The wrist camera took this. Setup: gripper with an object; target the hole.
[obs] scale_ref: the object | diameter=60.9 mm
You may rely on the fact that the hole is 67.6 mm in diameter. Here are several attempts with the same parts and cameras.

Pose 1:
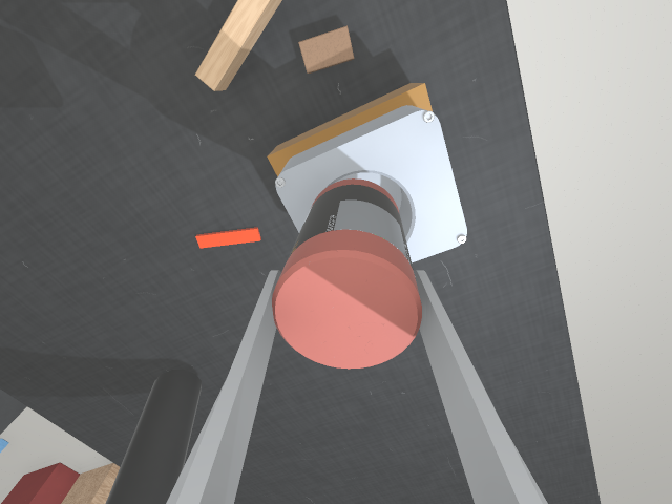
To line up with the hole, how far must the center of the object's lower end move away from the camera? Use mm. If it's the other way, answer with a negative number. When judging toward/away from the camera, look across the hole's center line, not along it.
3.4
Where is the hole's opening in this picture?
[363, 221]
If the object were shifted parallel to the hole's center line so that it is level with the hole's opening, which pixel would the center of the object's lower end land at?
[353, 218]
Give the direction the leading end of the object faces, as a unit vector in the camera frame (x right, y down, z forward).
[0.08, -0.48, 0.87]

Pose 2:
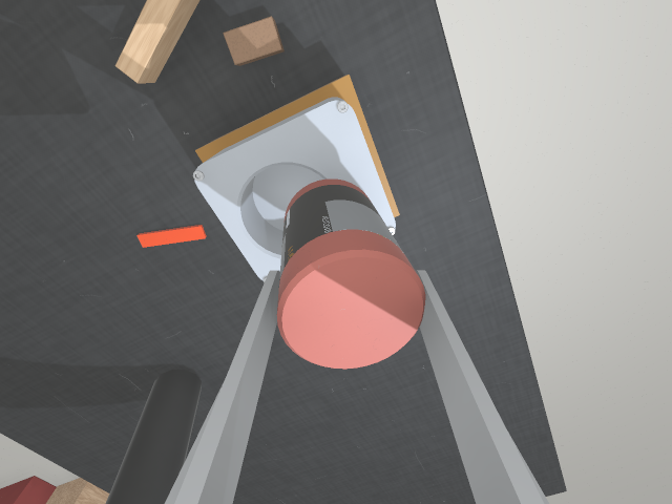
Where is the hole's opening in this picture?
[290, 215]
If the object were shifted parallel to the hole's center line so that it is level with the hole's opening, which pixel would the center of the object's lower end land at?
[329, 218]
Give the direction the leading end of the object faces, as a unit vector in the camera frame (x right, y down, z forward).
[-0.12, -0.48, 0.87]

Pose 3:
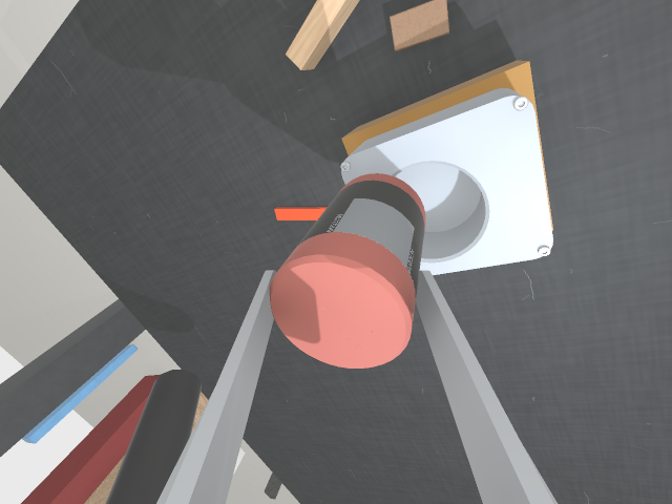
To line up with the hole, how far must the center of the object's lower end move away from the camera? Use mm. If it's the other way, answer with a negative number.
-8.0
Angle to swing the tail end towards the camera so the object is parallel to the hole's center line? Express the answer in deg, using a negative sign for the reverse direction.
0
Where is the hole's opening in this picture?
[428, 216]
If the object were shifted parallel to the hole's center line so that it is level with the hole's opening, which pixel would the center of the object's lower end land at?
[380, 213]
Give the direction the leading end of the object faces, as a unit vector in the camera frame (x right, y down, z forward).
[0.28, -0.52, 0.81]

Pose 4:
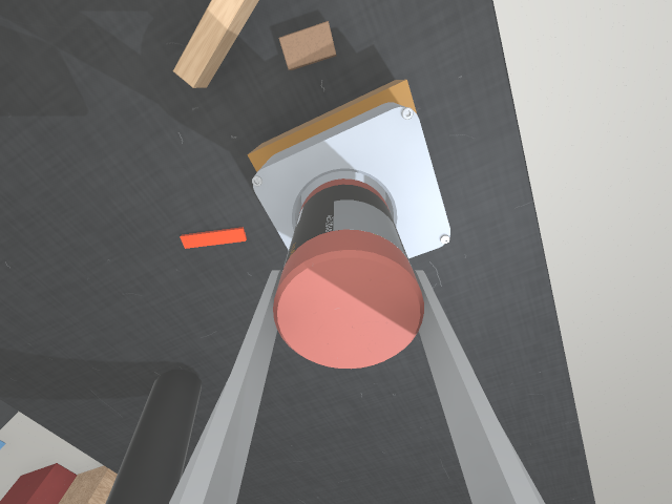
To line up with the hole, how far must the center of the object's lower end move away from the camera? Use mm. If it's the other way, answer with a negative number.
0.0
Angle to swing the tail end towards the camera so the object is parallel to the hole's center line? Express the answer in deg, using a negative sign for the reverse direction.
0
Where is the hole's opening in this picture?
[344, 221]
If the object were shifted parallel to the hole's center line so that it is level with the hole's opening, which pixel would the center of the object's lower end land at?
[344, 221]
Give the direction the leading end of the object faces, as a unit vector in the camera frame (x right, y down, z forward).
[0.00, -0.48, 0.88]
